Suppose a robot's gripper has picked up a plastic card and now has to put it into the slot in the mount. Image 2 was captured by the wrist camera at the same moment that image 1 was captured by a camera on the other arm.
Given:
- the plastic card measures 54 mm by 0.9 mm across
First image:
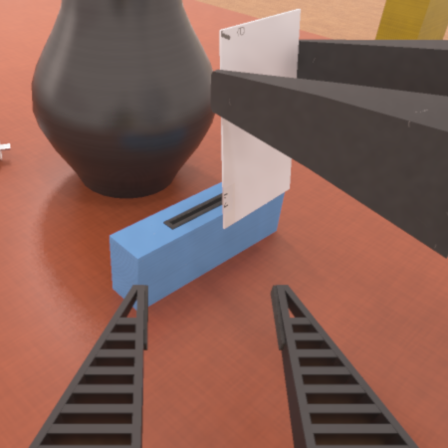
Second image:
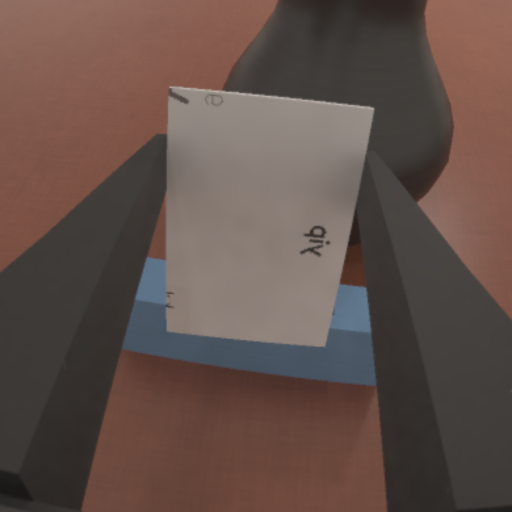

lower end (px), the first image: [258, 207]
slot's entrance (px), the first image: [208, 204]
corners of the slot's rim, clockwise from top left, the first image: [169, 221], [240, 186], [244, 188], [173, 224]
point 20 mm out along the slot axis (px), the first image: [211, 173]
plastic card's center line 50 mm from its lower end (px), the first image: [260, 107]
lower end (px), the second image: [245, 339]
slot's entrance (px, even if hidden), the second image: [259, 296]
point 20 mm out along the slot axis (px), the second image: [262, 262]
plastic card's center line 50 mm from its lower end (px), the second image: [259, 214]
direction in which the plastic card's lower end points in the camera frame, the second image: [-0.10, 0.88, 0.46]
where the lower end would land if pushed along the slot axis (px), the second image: [244, 366]
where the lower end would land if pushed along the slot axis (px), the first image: [253, 234]

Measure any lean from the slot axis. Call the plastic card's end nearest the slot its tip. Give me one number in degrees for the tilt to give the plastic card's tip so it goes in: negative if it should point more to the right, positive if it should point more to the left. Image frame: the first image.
+7°

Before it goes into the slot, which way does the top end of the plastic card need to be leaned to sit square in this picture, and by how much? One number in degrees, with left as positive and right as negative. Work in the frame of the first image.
-7°

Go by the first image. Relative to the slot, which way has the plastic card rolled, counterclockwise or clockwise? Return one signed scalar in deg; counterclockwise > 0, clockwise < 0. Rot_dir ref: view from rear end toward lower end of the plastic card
5

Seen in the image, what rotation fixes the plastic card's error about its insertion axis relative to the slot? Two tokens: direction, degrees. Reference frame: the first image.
clockwise 5

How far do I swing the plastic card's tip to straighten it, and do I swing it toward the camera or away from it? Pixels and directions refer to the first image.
7°, away from the camera

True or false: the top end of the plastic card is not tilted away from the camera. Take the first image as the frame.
False

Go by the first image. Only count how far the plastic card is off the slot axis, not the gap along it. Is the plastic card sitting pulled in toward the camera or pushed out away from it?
Pulled in toward the camera, 22.4 mm.
